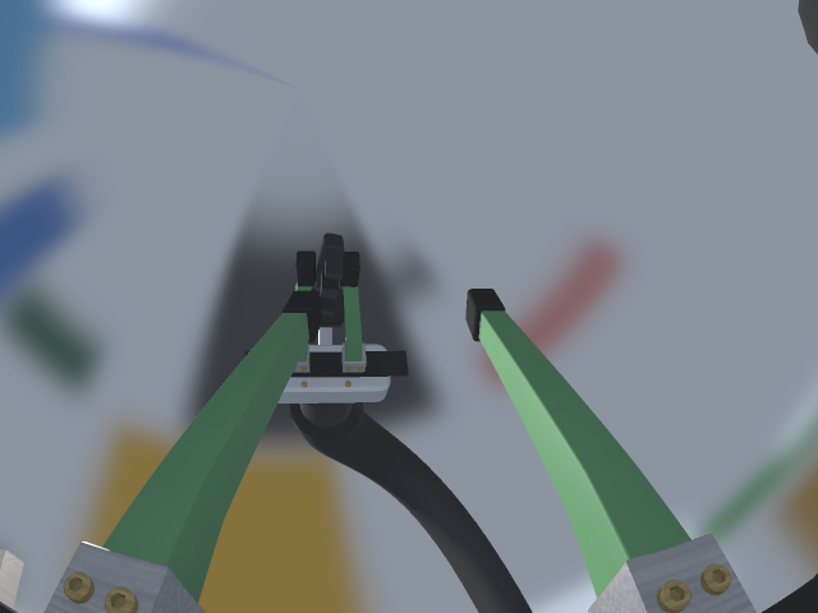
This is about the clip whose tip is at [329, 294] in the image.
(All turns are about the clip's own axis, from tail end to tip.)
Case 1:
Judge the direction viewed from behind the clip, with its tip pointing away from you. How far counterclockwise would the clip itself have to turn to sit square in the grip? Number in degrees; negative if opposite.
-10

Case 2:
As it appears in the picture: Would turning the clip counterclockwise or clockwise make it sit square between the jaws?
Counterclockwise
